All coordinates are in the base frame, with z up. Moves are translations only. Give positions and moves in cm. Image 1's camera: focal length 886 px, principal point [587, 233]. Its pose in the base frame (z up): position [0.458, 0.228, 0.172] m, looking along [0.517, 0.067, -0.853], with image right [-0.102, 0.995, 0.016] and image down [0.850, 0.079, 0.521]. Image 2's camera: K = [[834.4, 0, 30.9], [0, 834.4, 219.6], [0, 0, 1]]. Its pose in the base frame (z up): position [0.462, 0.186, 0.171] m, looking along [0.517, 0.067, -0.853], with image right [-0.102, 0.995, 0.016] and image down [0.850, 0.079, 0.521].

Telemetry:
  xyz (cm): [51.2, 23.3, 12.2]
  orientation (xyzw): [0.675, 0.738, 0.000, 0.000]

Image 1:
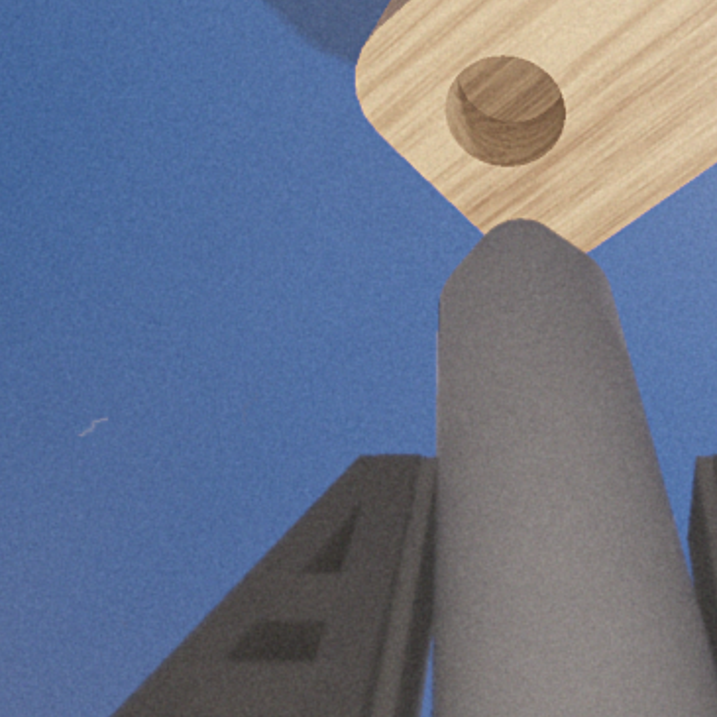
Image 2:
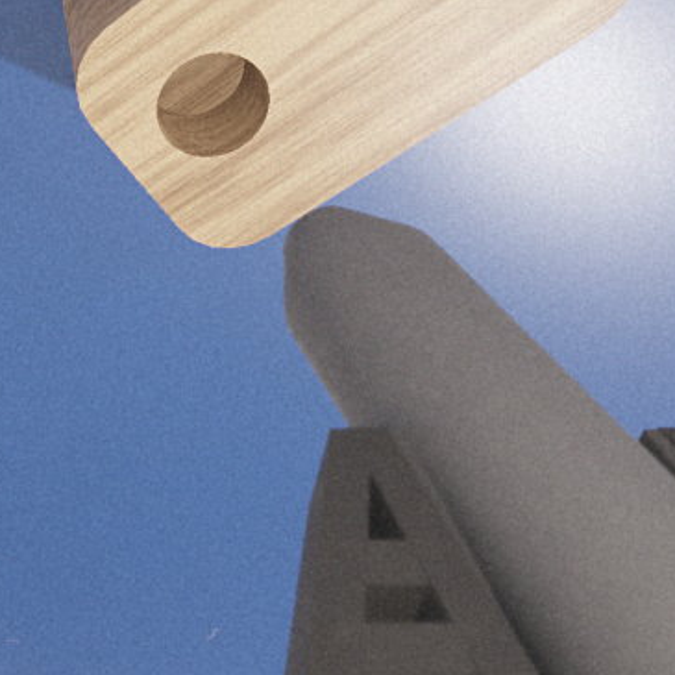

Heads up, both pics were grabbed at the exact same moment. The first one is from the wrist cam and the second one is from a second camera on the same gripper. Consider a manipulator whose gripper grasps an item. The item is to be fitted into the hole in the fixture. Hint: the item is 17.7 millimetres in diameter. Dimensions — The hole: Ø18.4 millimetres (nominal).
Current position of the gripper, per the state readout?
[51.2, 23.3, 12.2]

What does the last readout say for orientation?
[0.675, 0.738, 0.000, 0.000]

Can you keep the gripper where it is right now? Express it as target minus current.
[0.0, 0.0, 0.0]

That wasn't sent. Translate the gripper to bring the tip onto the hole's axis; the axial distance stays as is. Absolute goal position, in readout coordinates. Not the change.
[51.4, 22.9, 12.2]
